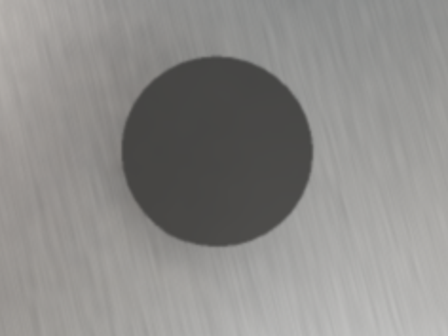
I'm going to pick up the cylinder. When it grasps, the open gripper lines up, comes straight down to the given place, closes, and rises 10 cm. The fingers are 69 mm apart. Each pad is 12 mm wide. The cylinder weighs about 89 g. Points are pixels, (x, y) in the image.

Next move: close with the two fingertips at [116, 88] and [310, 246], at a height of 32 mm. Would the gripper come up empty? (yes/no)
no
